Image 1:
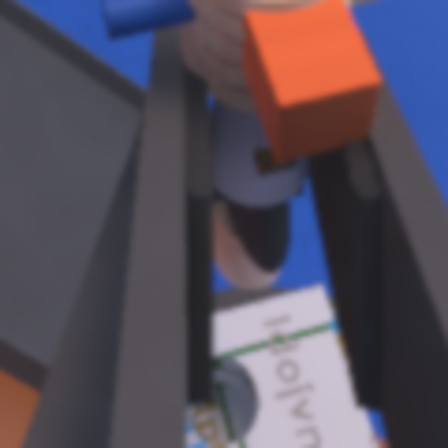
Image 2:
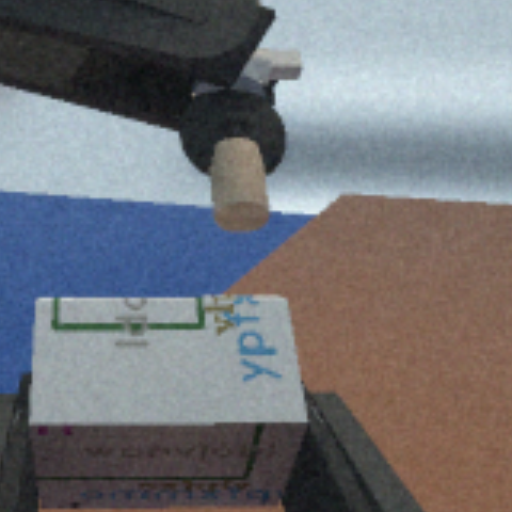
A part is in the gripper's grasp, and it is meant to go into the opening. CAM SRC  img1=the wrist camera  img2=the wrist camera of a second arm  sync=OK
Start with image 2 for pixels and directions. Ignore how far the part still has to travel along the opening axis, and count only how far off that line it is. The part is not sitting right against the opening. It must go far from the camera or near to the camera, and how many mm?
Far from the camera, by 4 mm.

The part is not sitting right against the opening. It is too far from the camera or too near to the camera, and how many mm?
Too near to the camera, by 4 mm.

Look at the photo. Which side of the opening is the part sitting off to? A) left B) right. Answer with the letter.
B

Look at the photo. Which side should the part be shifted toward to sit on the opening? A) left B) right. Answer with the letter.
A
